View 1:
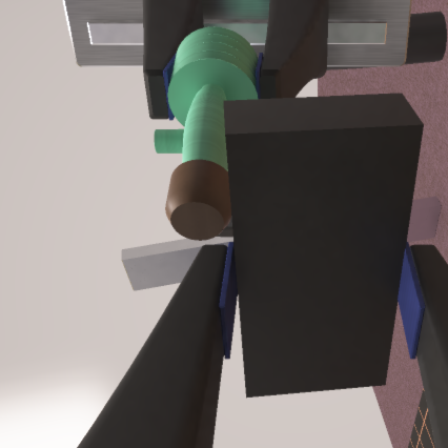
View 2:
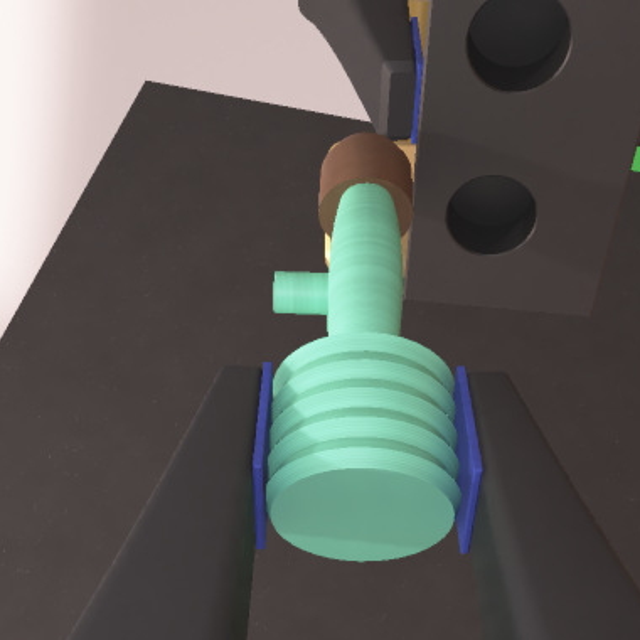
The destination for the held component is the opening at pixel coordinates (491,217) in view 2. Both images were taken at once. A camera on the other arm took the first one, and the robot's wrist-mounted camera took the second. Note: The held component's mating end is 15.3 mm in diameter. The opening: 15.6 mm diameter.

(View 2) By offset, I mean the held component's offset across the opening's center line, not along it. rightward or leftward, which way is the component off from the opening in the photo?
leftward

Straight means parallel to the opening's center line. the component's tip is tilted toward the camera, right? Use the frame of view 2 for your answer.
yes

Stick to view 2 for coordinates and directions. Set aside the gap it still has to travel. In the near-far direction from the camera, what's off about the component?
It's too near the camera.

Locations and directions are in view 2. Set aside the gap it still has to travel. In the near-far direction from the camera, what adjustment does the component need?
Move it farther from the camera.

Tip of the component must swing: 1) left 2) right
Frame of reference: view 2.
2

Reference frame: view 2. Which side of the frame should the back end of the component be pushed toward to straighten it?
Left
